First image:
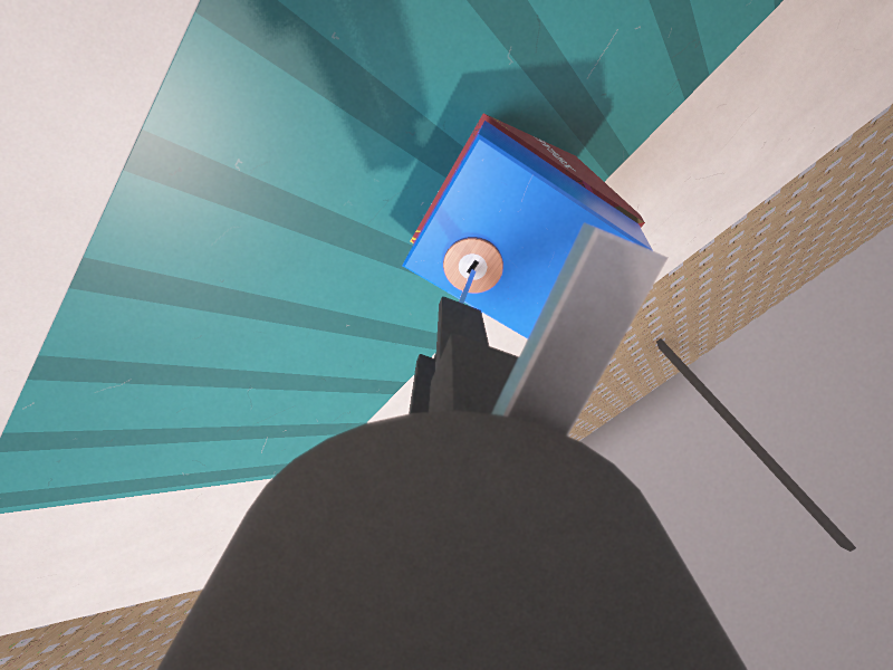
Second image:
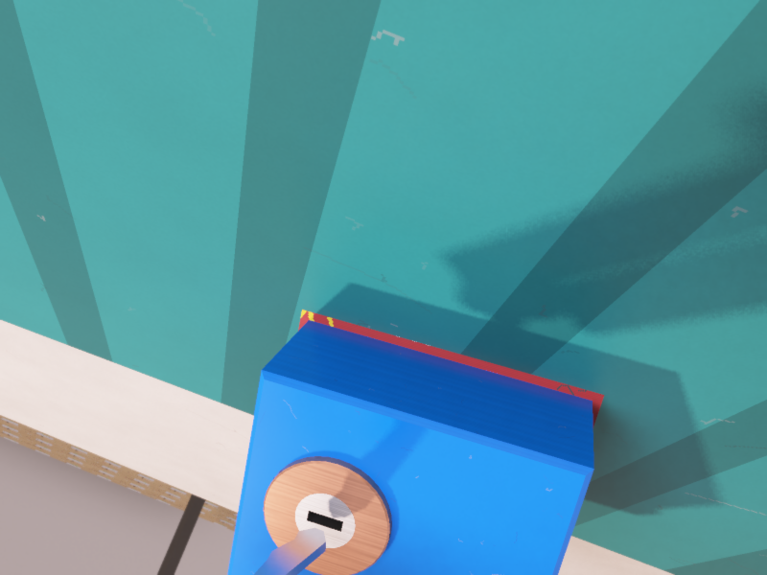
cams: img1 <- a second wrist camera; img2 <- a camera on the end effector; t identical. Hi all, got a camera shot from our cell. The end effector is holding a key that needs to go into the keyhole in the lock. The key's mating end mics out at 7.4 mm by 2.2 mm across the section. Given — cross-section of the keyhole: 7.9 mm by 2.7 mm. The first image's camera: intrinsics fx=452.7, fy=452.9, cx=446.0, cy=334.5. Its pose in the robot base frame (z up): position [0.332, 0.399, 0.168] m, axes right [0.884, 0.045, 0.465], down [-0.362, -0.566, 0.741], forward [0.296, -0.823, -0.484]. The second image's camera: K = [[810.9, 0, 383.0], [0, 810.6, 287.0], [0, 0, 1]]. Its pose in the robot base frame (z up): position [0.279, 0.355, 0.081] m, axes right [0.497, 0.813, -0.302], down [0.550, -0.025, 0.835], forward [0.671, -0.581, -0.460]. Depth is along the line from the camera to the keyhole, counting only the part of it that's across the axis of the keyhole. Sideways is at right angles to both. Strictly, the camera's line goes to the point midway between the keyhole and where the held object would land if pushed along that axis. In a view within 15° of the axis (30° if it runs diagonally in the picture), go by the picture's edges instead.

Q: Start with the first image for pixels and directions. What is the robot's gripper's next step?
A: Tilt the key's tail end 6° right and 16° toward the camera, pivoting on its leading end. Twist it 10° clockwise, as seen from its tail end. Move the key 1 mm left. Then guide it straight in.
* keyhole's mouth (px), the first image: [472, 267]
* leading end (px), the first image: [473, 271]
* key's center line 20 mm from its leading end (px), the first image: [461, 301]
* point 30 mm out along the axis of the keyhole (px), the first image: [465, 298]
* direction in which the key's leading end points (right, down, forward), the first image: [0.29, -0.73, 0.61]
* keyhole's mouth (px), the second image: [324, 521]
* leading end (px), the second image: [319, 533]
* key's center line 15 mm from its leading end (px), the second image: [275, 568]
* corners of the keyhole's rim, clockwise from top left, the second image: [308, 510], [343, 521], [341, 531], [306, 520]
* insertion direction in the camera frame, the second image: [0.23, -0.29, 0.93]
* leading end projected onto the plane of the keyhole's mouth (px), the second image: [324, 523]
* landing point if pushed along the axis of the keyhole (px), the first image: [474, 267]
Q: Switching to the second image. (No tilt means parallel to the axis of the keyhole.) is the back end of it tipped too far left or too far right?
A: left
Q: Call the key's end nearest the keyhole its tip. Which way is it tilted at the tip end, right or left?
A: right
